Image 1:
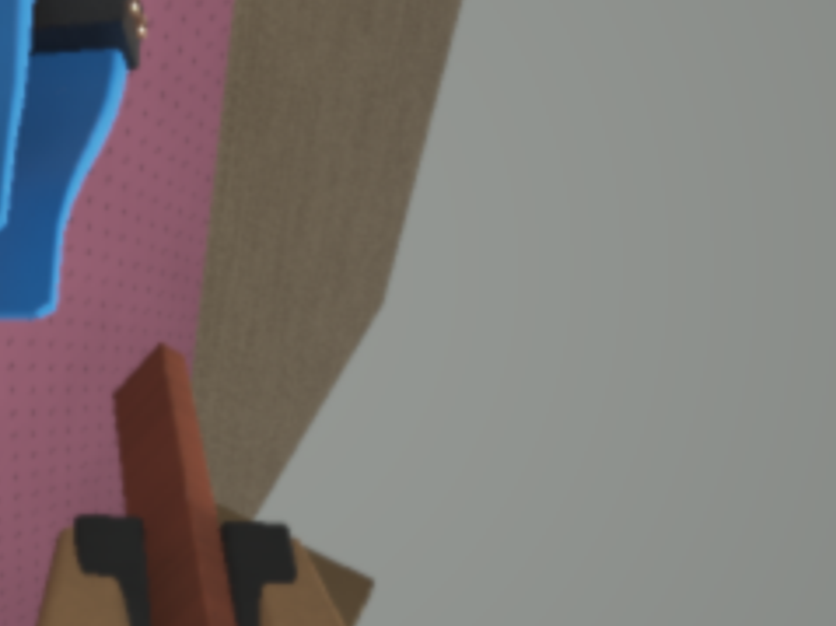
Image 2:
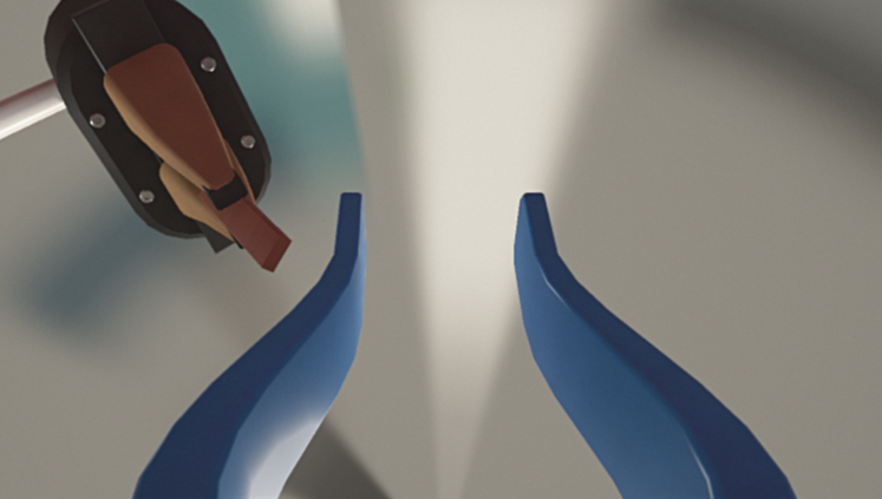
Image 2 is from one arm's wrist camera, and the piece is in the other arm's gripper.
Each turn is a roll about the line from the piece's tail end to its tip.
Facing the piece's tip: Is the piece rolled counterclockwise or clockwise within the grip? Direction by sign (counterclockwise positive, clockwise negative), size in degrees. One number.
+32
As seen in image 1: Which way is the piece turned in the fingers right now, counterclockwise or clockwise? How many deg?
32° clockwise
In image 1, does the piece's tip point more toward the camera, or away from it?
away
